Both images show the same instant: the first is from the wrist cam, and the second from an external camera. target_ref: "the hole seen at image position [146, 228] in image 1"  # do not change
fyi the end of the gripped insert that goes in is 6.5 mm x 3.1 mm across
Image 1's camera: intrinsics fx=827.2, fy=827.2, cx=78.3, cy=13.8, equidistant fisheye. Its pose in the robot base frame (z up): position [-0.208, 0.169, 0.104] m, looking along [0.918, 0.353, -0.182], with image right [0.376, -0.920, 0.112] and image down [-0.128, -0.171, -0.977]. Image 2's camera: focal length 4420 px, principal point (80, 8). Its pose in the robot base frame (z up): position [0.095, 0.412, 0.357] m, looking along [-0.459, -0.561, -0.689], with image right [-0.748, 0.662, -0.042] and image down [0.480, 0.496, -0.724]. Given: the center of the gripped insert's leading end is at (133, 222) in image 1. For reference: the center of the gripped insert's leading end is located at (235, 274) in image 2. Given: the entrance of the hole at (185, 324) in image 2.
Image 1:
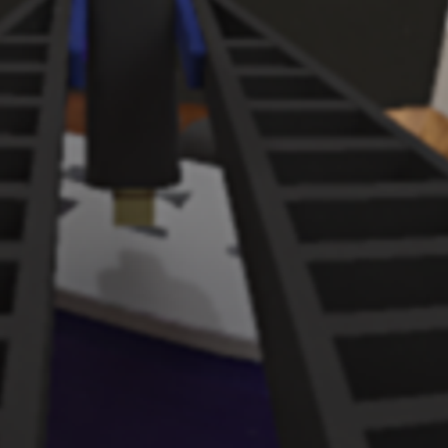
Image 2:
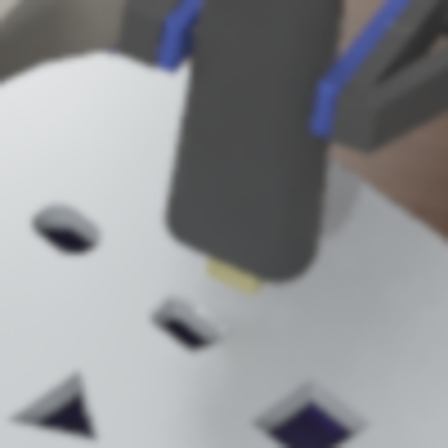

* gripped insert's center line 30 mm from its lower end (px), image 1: (130, 30)
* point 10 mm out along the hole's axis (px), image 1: (155, 171)
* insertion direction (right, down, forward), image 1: [-0.11, 0.98, 0.18]
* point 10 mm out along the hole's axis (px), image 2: (183, 251)
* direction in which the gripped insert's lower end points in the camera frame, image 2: [-0.05, 0.64, 0.77]
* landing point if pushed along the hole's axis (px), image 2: (236, 297)
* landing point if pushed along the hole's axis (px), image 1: (130, 241)
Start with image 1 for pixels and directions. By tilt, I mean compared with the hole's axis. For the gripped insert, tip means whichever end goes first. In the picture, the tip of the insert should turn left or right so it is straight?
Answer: left
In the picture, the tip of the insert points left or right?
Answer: right
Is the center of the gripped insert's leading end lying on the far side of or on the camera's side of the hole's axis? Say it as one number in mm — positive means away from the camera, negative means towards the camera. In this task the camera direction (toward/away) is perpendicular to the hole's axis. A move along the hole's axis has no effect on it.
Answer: -5.4
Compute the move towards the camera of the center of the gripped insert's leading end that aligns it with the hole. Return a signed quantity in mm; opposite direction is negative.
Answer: -5.4
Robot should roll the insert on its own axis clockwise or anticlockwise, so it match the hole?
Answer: clockwise
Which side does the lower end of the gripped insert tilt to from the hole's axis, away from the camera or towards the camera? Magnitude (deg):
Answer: towards, 2 deg
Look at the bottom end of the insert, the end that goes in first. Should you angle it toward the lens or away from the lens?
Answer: away
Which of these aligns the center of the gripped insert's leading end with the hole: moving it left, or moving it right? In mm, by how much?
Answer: right, 2.2 mm
